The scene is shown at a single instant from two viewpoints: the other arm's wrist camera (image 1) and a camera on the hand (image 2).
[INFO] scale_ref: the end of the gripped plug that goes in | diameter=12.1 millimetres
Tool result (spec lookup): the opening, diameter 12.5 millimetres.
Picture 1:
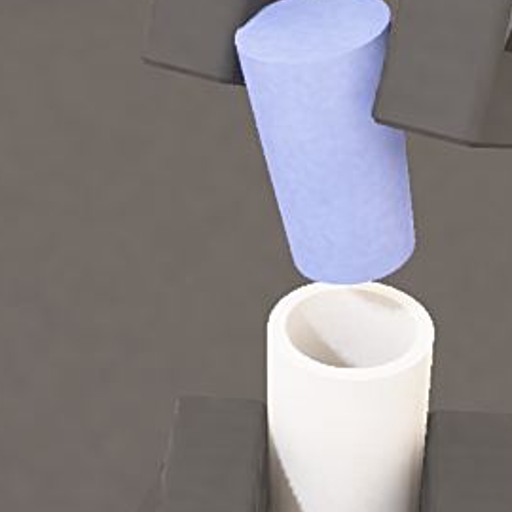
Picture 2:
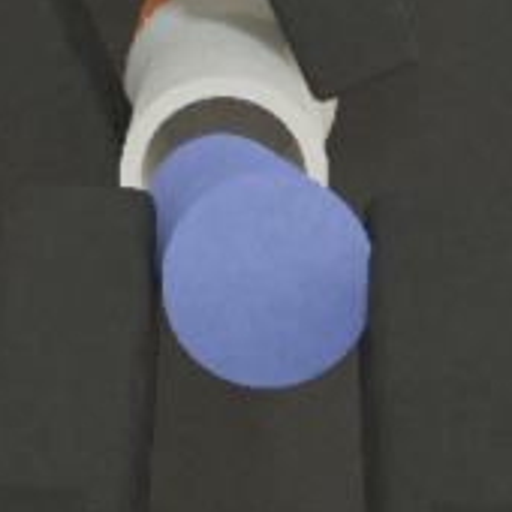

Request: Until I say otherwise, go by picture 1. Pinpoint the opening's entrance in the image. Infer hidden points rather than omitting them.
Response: (350, 327)

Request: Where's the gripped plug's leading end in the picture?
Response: (353, 247)

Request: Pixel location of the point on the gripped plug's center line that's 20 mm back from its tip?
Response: (317, 53)

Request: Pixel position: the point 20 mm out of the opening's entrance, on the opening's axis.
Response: (358, 141)

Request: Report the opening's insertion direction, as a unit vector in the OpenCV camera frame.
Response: [0.01, 0.86, 0.50]

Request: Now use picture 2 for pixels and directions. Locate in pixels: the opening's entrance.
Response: (223, 177)

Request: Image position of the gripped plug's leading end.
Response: (221, 213)

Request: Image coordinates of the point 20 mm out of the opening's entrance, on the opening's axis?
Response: (217, 262)

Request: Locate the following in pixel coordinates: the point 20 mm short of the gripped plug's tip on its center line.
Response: (262, 270)

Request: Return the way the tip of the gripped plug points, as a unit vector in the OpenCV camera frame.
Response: [-0.07, 0.01, 1.00]

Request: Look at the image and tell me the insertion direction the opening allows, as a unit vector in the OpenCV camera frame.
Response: [0.08, -0.10, 0.99]

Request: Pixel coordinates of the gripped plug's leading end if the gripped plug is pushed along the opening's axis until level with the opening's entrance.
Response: (224, 177)

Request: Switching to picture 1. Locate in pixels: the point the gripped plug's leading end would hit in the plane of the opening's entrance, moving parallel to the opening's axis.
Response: (350, 326)

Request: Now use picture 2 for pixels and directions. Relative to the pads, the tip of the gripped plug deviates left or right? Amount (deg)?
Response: left, 8°

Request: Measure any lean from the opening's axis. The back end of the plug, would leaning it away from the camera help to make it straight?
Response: Yes

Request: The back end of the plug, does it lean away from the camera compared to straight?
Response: No

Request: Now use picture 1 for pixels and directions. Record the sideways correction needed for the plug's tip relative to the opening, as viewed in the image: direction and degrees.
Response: Left, 11°
